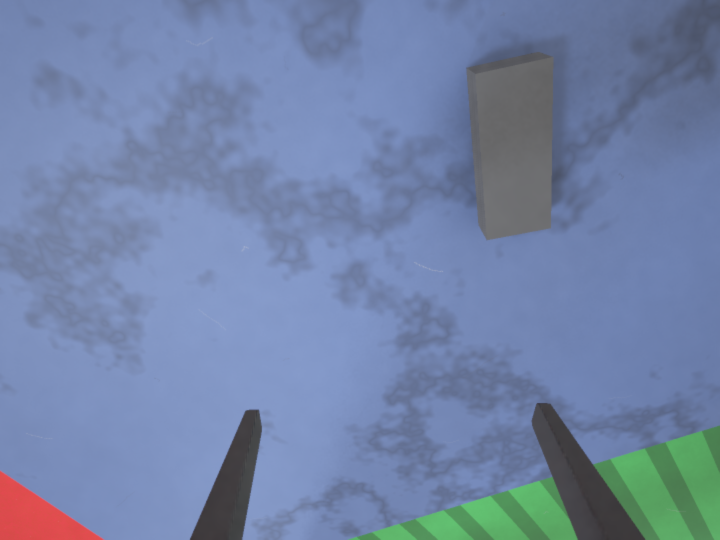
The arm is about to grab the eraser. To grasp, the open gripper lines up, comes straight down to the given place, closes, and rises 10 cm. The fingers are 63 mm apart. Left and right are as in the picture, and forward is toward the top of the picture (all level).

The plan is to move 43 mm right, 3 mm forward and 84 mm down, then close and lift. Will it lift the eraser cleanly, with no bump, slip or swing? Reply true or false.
false

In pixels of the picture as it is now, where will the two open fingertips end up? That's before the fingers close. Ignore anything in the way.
[407, 236] and [571, 233]

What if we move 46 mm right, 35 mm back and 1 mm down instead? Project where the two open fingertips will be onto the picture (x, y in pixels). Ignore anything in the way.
[446, 499] and [675, 493]

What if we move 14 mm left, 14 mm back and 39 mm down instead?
[242, 351] and [440, 347]

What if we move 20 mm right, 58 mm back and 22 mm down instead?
[351, 483] and [537, 478]

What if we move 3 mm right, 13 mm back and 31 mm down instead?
[291, 366] and [499, 362]

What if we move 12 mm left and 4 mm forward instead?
[206, 407] and [486, 401]

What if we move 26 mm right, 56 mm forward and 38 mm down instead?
[371, 125] and [634, 122]
